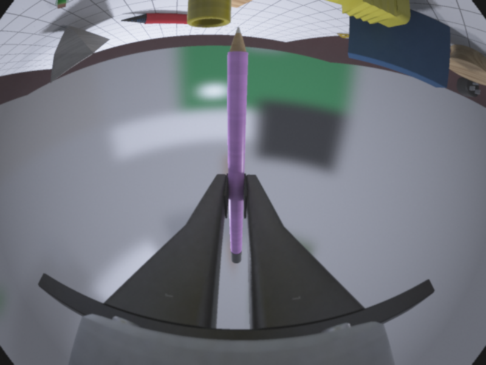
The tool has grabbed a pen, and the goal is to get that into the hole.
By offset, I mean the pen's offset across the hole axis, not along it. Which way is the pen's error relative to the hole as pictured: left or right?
Right

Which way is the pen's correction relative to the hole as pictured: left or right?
Left

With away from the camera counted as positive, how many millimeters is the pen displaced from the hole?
6 mm

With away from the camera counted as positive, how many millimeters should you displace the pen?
-6 mm
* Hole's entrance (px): [208, 23]
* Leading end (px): [238, 27]
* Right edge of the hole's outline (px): [224, 22]
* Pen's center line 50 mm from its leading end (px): [236, 146]
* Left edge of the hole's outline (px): [193, 24]
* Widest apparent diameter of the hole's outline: 31 px
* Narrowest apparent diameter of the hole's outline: 8 px
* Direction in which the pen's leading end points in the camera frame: [0.02, -0.83, -0.56]

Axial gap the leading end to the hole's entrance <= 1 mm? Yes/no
Yes
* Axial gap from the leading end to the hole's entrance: 0 mm
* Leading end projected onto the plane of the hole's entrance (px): [238, 26]
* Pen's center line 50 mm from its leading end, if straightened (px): [236, 146]
